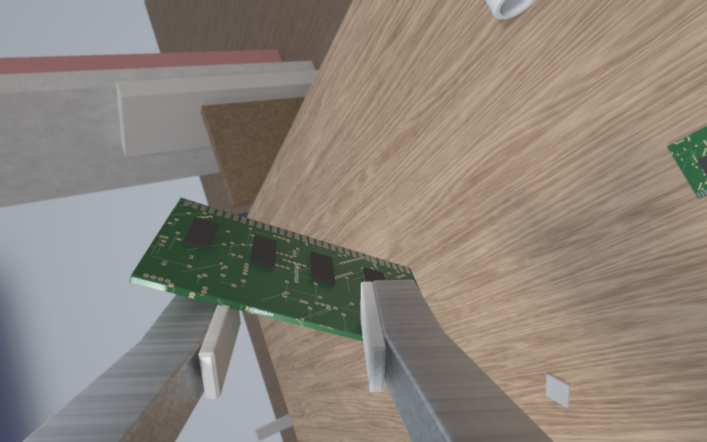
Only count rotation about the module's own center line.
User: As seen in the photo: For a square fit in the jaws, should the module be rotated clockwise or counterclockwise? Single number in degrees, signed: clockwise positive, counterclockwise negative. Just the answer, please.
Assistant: -22

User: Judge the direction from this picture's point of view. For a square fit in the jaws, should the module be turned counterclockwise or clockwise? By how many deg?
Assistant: 22 deg counterclockwise

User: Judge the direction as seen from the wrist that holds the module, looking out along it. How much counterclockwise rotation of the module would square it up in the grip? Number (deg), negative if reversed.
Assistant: +22

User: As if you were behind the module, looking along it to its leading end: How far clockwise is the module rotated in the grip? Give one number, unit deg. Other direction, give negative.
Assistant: +22
